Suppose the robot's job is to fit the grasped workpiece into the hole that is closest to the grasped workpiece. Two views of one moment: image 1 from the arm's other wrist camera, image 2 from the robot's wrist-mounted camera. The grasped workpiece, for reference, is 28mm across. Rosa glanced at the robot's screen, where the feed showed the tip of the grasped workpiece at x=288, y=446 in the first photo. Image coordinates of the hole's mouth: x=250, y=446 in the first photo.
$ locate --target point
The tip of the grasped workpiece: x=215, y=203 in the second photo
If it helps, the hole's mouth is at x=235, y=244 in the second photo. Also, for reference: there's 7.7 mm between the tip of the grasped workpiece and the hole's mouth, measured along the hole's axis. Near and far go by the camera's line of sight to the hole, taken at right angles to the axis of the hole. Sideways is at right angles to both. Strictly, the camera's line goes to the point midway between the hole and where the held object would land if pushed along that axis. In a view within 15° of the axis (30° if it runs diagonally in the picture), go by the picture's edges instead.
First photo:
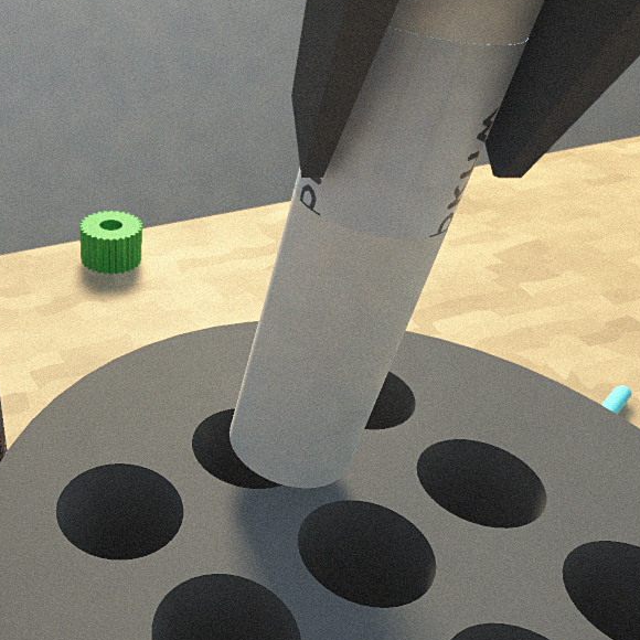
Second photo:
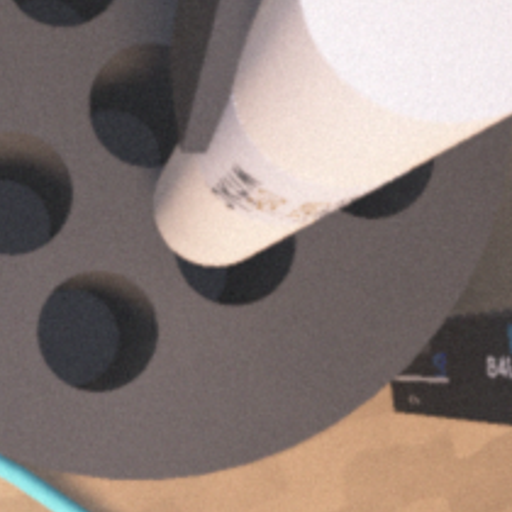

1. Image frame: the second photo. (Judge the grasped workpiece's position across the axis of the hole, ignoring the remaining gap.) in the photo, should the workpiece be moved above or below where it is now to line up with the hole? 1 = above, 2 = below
2

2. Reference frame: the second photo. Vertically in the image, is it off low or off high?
High

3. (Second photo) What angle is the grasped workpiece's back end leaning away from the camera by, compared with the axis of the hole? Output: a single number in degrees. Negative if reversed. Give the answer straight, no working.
-5

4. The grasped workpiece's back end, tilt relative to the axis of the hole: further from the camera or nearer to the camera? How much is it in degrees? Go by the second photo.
5 deg nearer

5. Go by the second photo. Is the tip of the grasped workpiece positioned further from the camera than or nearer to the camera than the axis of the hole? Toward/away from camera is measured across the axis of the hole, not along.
nearer

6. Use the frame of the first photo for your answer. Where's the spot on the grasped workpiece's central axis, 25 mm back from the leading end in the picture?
x=317, y=361

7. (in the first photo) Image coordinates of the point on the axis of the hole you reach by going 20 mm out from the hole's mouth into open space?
x=259, y=383

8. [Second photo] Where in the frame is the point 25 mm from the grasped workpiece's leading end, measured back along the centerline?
x=238, y=181

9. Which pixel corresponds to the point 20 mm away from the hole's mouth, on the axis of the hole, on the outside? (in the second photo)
x=263, y=232

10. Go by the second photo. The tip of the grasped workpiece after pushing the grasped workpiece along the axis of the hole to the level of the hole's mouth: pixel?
x=206, y=209

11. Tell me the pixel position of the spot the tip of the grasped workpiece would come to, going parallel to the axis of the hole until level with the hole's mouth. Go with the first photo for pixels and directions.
x=283, y=470
